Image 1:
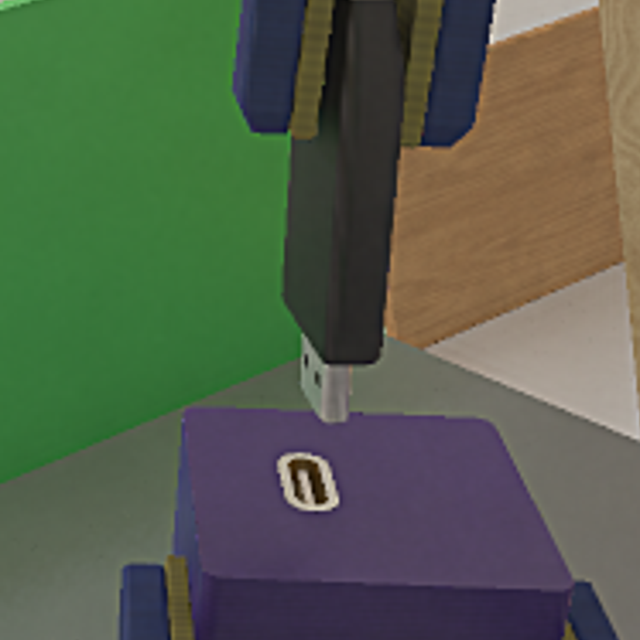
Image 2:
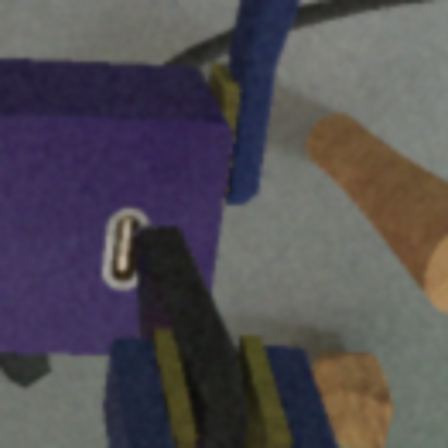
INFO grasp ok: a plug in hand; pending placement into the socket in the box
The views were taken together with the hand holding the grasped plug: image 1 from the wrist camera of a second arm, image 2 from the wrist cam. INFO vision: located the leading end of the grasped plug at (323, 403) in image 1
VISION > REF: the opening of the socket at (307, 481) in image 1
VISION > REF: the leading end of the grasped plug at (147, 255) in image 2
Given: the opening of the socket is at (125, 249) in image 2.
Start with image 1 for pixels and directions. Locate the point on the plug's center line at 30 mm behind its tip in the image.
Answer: (348, 66)
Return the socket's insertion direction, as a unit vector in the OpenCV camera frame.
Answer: [-0.05, 0.92, 0.40]
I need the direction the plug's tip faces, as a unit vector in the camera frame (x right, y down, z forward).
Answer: [-0.01, 0.91, 0.40]
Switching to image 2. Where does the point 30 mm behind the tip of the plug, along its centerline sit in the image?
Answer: (209, 411)
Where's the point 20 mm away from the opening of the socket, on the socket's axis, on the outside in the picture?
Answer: (152, 339)
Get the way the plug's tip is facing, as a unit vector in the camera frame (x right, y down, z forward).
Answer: [-0.07, -0.37, 0.93]
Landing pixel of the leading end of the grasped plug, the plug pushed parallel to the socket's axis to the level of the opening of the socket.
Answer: (133, 211)
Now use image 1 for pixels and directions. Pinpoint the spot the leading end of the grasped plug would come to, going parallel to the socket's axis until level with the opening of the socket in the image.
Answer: (310, 509)
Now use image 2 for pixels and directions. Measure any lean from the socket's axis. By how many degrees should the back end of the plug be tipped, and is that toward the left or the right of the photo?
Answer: 2°, toward the left.
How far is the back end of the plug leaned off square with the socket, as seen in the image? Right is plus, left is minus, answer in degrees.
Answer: 2°
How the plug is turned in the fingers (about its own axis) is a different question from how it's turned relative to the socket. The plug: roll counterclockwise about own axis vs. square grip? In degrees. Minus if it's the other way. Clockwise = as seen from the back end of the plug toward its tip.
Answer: 8
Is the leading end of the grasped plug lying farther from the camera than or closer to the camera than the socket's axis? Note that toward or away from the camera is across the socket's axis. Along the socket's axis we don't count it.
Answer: closer
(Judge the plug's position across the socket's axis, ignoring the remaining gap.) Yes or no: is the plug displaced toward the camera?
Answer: Yes
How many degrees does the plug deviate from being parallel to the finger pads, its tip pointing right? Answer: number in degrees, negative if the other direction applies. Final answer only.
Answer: -4
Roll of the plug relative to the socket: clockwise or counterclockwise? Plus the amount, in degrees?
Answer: counterclockwise, 8 degrees
